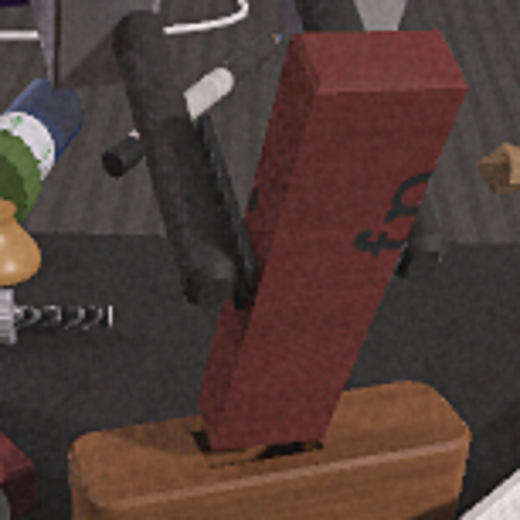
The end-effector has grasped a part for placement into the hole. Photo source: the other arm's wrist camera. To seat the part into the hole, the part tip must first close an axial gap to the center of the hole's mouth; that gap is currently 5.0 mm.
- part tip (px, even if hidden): (258, 423)
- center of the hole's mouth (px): (257, 440)
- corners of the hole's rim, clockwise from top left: (190, 432), (301, 413), (325, 449), (210, 469)
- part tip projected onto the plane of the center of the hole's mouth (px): (257, 443)
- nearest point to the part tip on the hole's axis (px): (258, 420)
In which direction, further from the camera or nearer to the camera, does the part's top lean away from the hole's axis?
nearer
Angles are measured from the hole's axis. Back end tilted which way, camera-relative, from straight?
Toward the camera.
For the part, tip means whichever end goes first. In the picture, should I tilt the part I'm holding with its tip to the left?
No
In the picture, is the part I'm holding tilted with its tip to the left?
Yes
